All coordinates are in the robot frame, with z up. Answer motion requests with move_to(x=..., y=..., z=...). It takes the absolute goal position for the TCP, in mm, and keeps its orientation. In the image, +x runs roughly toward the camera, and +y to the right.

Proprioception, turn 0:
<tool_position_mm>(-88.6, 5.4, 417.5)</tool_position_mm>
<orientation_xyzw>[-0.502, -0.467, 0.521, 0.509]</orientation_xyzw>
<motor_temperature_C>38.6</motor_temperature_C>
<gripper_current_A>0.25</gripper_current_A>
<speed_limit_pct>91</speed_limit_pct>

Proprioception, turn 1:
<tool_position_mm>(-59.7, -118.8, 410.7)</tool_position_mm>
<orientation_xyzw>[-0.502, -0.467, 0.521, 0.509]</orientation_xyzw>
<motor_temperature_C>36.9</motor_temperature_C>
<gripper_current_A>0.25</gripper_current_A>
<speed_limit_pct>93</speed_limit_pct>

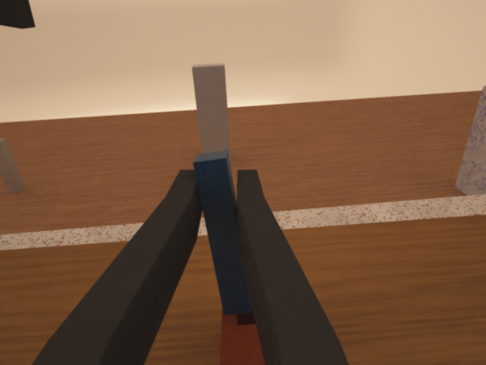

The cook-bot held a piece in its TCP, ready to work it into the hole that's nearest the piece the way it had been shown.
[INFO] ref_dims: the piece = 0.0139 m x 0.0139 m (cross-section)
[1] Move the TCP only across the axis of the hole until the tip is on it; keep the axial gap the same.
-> move_to(x=-59.3, y=-113.1, z=410.7)
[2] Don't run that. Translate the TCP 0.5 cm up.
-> move_to(x=-59.7, y=-118.8, z=415.7)
